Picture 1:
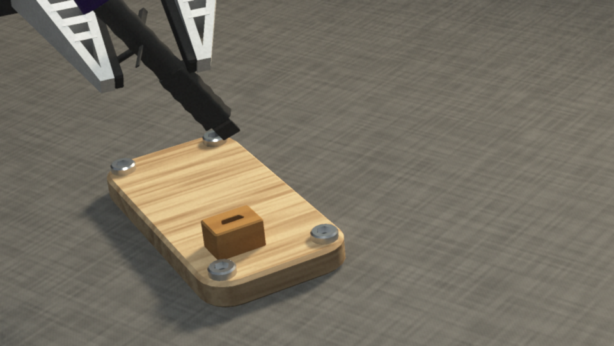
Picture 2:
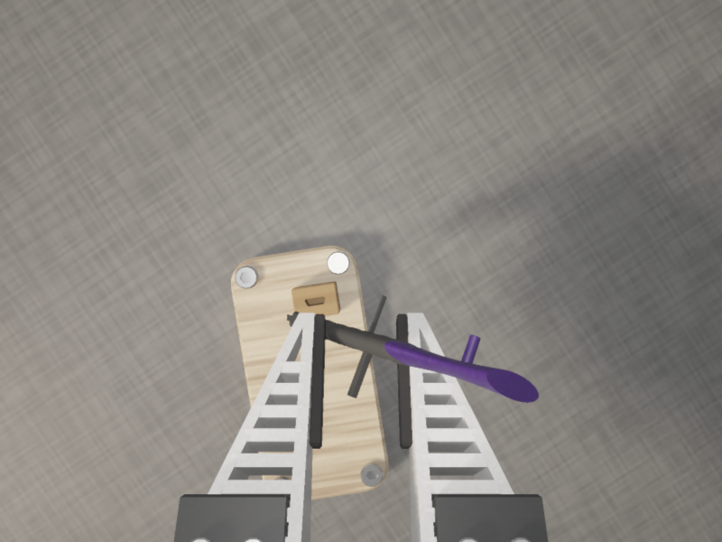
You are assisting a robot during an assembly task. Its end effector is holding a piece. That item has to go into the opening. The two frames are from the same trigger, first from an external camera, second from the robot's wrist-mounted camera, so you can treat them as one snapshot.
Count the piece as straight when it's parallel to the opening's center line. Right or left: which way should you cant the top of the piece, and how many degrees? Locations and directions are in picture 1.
Right, 32 degrees
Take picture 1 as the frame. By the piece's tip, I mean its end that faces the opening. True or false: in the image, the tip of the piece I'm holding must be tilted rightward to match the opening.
False
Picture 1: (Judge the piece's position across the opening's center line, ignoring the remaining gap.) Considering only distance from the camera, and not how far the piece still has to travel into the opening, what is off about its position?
It is too far from the camera
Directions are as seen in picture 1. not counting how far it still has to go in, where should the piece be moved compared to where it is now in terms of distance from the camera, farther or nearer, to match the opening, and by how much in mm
nearer, 3 mm
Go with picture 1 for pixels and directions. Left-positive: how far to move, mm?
3 mm
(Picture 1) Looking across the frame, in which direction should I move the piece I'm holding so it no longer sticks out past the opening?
To the left.
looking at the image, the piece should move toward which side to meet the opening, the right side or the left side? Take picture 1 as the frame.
the left side
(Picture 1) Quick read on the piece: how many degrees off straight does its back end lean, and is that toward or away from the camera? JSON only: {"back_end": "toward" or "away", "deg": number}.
{"back_end": "toward", "deg": 6}
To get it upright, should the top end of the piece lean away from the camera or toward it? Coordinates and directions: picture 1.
away
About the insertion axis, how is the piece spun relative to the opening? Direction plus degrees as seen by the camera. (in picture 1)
CW 33°
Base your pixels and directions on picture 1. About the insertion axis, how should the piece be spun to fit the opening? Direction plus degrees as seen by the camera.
CCW 33°
